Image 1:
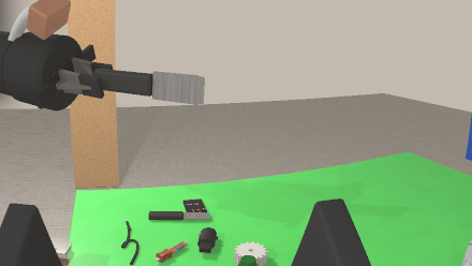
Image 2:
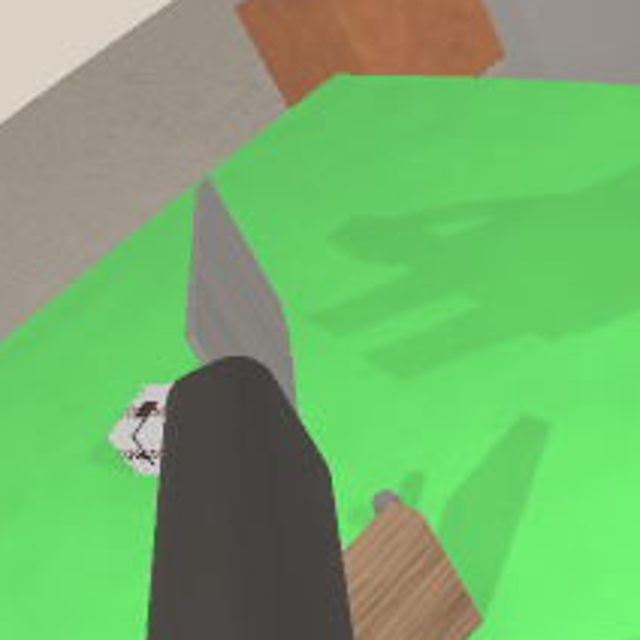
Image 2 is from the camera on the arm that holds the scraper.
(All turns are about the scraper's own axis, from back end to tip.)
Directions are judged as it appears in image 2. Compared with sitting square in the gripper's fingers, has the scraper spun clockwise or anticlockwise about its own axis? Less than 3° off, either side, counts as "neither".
Anticlockwise
